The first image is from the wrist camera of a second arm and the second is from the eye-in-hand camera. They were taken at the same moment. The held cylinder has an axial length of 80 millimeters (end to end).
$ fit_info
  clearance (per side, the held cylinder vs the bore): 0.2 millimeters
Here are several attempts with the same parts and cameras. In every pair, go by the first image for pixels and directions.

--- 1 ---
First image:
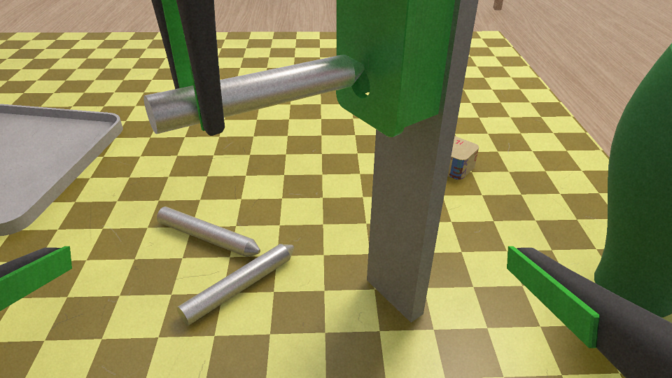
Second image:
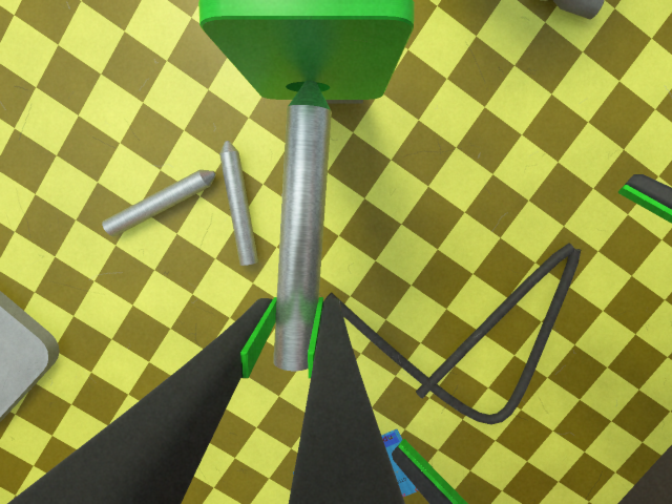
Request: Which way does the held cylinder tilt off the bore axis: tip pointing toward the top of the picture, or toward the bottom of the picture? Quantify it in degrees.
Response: down, 3°

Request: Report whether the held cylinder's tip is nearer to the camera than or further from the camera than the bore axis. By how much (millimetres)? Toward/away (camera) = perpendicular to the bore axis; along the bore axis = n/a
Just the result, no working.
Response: nearer, 4.6 mm

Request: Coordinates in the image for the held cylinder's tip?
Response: x=362, y=67

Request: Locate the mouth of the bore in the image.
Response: x=359, y=82

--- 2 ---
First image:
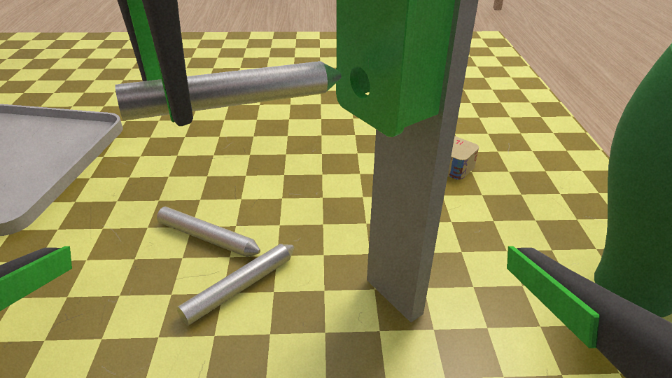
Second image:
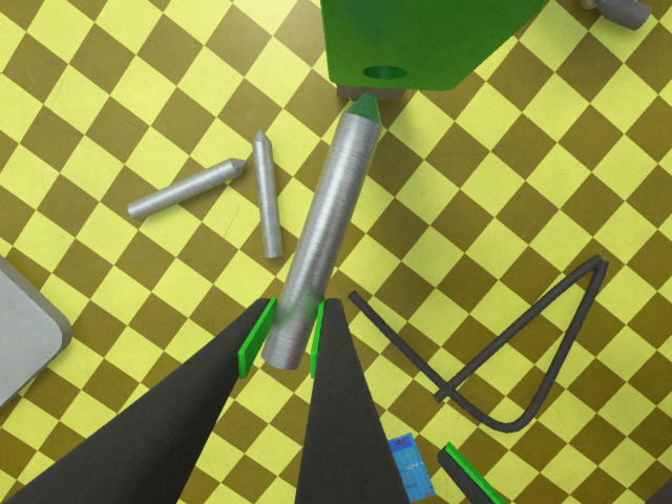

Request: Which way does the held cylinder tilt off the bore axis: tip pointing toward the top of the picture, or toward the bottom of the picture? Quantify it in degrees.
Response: down, 9°

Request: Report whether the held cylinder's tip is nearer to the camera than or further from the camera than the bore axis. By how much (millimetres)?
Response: further, 1.5 mm

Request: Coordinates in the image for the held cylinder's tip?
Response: x=339, y=75

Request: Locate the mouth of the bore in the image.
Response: x=359, y=82
